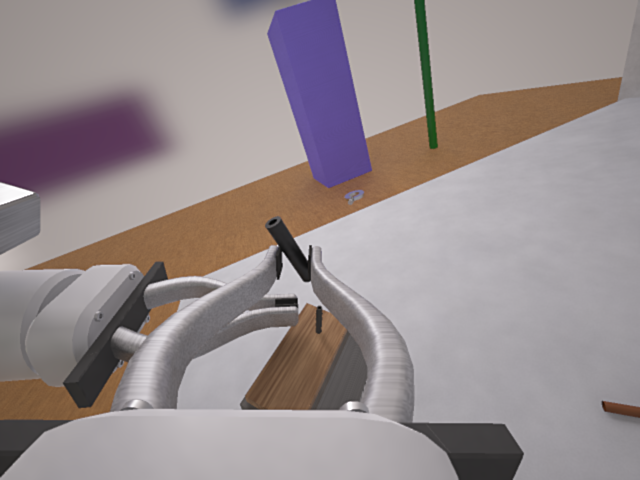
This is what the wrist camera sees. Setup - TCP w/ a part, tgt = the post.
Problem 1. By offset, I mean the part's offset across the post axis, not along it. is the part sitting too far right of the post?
no
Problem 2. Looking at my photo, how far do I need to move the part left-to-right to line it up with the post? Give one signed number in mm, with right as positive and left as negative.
+6 mm
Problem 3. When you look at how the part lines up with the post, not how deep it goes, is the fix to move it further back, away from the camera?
No
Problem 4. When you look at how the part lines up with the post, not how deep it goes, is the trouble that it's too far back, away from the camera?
Yes
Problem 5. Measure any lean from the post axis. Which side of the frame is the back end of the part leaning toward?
Left
